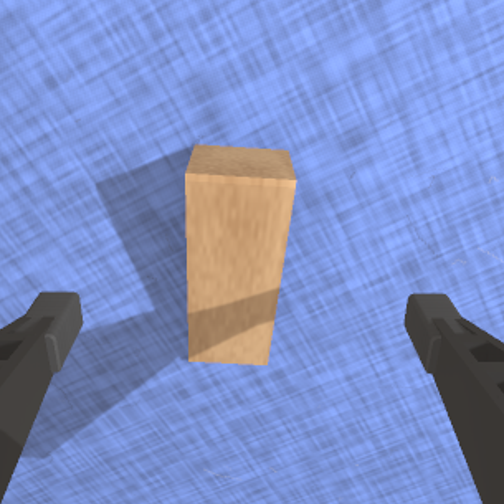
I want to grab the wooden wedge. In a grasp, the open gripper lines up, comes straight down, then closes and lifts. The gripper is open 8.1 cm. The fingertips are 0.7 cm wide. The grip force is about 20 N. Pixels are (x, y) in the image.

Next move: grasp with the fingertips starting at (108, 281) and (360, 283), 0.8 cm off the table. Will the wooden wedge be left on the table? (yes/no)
no
